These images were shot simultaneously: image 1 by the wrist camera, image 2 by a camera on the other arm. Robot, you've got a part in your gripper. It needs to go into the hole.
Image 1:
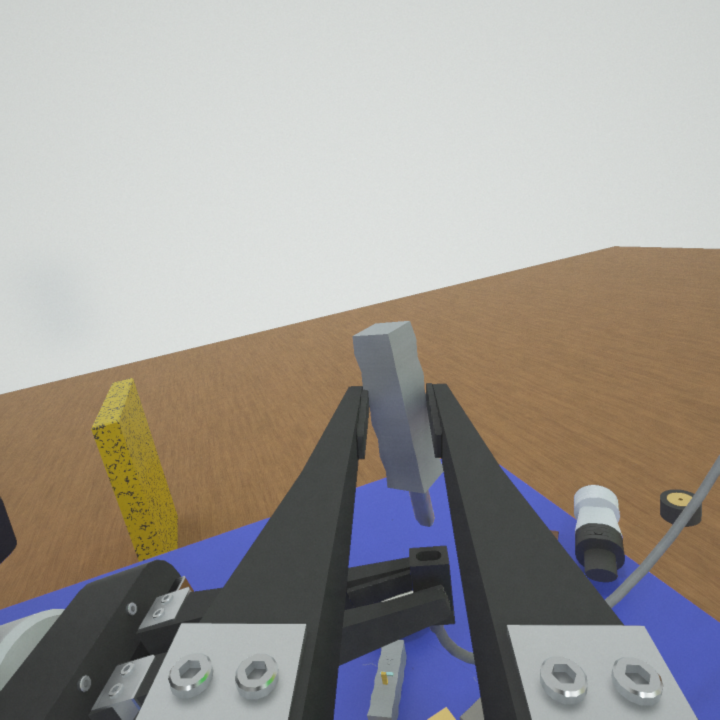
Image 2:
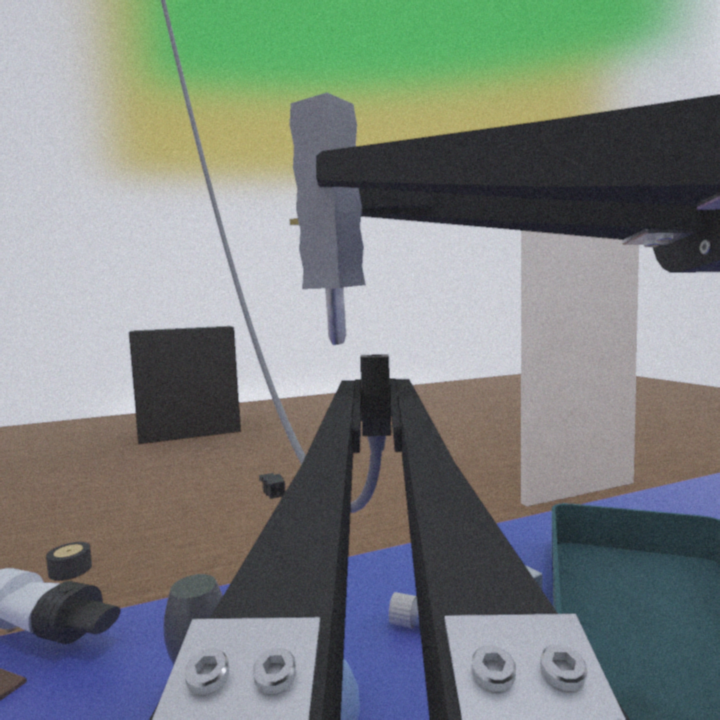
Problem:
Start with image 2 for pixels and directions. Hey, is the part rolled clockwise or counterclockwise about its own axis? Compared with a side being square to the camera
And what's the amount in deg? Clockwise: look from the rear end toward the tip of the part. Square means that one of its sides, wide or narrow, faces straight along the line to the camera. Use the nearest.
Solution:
Clockwise, 35.9°
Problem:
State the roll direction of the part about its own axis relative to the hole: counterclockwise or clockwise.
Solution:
Clockwise
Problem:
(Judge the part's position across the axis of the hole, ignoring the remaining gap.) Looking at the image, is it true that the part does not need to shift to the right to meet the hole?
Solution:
No
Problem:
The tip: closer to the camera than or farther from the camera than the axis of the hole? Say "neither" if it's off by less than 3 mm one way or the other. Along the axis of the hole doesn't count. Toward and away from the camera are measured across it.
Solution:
neither
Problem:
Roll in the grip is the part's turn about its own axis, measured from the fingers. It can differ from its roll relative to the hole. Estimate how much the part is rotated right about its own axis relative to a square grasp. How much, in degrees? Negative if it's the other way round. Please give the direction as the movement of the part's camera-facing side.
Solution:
-31.8
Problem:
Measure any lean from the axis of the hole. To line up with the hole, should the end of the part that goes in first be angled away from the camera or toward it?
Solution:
toward
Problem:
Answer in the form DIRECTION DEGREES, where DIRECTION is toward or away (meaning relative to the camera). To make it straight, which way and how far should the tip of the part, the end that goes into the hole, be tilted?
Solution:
toward 5.7
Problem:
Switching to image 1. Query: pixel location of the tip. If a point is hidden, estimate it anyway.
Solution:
(426, 524)
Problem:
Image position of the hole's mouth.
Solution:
(428, 555)
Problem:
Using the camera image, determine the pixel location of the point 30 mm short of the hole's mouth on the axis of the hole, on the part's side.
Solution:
(420, 479)
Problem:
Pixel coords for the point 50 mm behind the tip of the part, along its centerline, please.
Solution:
(397, 397)
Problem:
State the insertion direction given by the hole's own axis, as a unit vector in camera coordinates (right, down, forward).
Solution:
[0.13, 0.94, 0.30]
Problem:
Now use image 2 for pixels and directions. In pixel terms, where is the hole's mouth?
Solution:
(374, 355)
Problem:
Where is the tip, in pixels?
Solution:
(338, 344)
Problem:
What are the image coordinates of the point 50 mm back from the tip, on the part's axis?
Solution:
(327, 187)
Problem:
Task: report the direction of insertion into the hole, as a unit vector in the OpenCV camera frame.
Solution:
[0.03, 1.00, 0.07]
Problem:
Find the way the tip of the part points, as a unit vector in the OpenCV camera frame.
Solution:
[0.06, 0.98, 0.17]
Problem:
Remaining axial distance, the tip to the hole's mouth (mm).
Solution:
4.1 mm
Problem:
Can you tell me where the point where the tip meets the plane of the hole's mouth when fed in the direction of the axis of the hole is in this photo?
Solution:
(338, 356)
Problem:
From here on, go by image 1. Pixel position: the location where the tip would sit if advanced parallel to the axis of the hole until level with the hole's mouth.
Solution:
(427, 533)
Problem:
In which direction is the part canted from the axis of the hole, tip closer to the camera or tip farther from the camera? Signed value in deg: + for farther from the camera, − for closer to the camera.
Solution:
-1.4
